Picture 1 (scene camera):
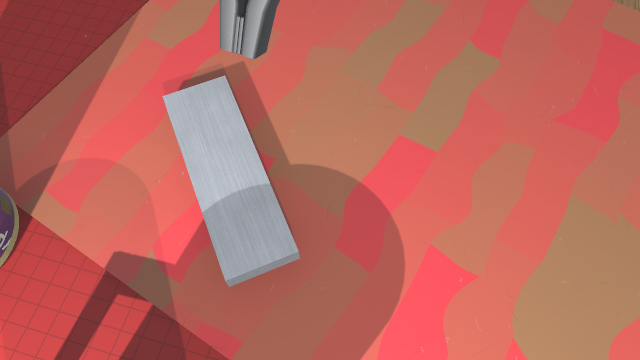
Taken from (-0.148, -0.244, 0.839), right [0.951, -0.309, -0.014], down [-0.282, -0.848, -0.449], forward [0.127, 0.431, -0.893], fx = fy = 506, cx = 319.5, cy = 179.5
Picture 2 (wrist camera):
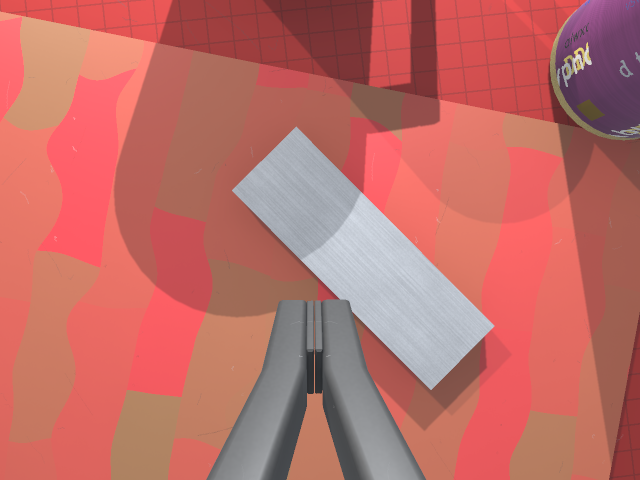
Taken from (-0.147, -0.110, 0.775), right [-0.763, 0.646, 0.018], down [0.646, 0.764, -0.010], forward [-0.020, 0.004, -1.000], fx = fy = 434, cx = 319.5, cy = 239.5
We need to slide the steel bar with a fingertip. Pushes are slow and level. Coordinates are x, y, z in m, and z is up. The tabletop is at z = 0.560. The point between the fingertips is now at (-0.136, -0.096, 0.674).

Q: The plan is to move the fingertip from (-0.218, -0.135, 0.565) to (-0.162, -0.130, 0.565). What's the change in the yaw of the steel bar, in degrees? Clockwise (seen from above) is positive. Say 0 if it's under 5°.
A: -22
